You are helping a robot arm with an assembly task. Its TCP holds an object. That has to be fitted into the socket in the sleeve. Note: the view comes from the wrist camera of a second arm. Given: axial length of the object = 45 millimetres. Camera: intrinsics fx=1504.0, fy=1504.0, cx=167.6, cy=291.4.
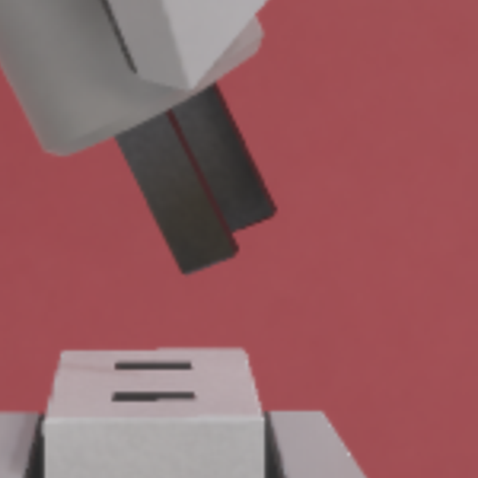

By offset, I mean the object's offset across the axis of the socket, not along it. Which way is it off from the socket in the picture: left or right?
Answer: Right
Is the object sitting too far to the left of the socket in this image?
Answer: No
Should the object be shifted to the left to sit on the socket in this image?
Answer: Yes
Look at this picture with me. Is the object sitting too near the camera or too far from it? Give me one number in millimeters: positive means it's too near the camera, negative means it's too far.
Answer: -2.2 mm
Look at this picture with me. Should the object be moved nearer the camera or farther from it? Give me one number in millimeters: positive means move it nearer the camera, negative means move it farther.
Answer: +2.2 mm
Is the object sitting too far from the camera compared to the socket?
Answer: Yes
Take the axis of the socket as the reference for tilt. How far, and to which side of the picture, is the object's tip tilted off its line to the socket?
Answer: 26° to the right
